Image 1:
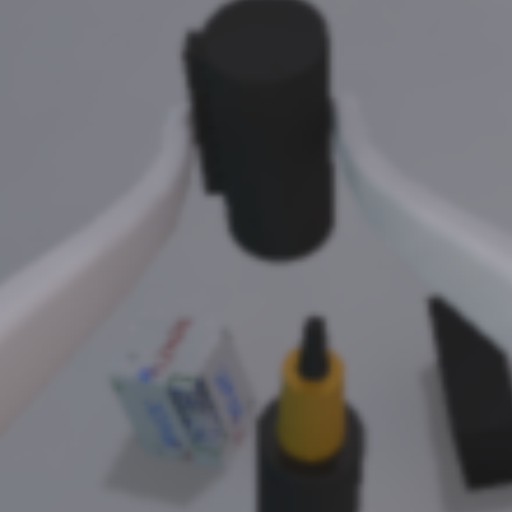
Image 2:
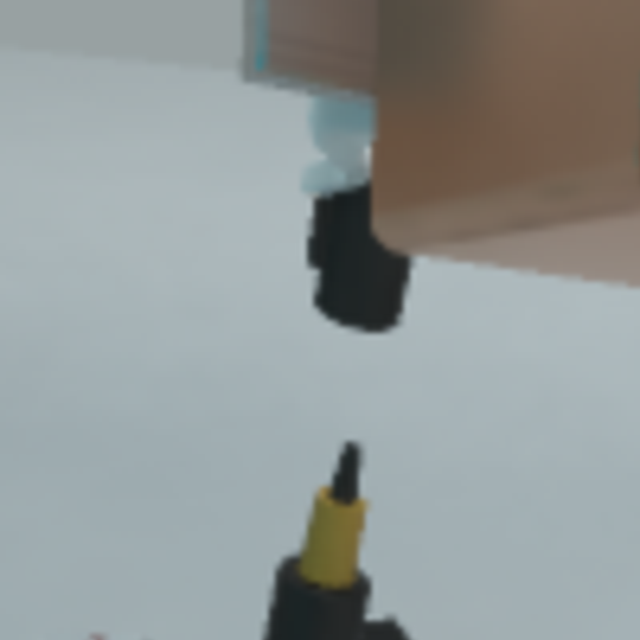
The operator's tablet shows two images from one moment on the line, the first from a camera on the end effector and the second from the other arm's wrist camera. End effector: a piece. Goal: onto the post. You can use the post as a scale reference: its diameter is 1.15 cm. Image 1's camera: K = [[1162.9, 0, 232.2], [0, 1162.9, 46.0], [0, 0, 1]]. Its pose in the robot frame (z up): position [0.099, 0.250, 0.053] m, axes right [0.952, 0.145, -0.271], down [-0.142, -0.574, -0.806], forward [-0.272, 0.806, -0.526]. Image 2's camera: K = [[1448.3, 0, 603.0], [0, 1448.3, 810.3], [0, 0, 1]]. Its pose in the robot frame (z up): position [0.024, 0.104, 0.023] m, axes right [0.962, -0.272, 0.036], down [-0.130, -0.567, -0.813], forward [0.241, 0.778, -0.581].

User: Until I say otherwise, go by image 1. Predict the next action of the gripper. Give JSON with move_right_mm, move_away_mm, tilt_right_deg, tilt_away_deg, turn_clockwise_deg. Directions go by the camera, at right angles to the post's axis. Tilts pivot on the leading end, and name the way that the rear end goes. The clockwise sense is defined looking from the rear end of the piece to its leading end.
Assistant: {"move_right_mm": 5.7, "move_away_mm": 3.8, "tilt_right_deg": 4, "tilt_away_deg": 10, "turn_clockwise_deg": 0}
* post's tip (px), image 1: [315, 323]
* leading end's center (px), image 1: [281, 218]
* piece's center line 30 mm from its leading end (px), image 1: [268, 76]
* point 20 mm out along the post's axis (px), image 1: [319, 233]
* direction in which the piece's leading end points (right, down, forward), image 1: [0.08, 0.70, 0.71]
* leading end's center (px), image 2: [356, 311]
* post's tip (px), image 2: [353, 445]
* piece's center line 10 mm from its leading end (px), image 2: [366, 258]
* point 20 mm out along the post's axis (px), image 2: [374, 344]
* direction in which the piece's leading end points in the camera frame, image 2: [-0.29, 0.71, 0.65]
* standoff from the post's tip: 26 mm
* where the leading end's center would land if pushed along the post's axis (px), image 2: [328, 448]
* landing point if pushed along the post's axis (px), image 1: [279, 340]

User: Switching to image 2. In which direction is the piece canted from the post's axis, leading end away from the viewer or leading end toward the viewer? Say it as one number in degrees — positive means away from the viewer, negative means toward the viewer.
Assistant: 11

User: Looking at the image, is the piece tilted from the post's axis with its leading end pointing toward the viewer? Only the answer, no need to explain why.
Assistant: no
